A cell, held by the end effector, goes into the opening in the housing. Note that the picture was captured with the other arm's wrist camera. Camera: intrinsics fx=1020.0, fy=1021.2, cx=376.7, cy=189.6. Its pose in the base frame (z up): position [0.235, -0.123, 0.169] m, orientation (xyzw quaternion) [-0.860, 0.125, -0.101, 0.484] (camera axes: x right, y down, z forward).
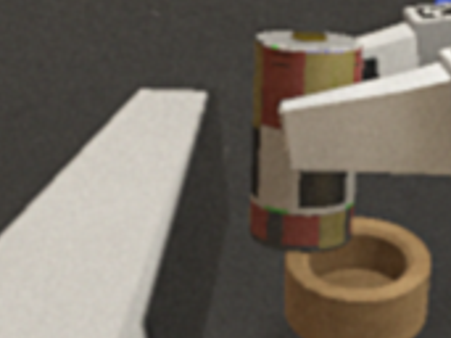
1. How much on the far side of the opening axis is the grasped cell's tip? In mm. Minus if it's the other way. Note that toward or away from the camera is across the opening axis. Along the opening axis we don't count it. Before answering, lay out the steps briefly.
Tip at (300, 235), opening at (358, 256)
Gap along the axis ≈ 8.3 mm
Pushed straight in, it lands at (300, 262)
Its miss has a component of 7.8 px closer to the camera
Scale that way ≈ 2.19 px/mm
Offset = 7.8 / 2.19 = 3.6 mm
Final answer: -3.6
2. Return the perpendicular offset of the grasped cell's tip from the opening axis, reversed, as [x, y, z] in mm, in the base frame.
[15.4, -1.0, 0.0]
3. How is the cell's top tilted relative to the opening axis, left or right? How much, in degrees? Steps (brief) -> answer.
Tip at (300, 235)
50 mm back along its center line: (309, 39)
If it were straight, that would be at (303, 53)
The difference has a component of 4.4 px right
At about 4.27 px/mm, that's 4.4 / 4.27 = 1.0 mm
Its top leans asin(1.0 / 50) = 1° that way, so its tip points left
Final answer: right, 1°
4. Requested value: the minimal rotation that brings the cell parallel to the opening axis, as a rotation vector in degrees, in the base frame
[12, -5, 0]
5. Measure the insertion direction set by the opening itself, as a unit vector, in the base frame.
[0.00, 0.00, -1.00]
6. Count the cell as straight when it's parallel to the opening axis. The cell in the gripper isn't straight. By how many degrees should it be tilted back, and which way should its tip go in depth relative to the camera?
13°, tip away from the camera
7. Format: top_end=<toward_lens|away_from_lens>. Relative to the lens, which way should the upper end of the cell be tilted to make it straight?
top_end=toward_lens
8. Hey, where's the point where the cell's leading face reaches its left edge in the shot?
(249, 232)
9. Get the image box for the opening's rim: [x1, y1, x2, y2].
[308, 228, 408, 285]
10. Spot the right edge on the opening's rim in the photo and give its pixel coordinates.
(408, 257)
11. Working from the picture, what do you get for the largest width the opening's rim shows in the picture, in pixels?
100 px
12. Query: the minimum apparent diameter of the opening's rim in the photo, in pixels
57 px
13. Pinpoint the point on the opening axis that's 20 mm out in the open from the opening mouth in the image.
(361, 190)
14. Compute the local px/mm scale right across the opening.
3.8
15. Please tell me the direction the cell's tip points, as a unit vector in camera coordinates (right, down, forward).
[-0.07, 0.95, 0.30]
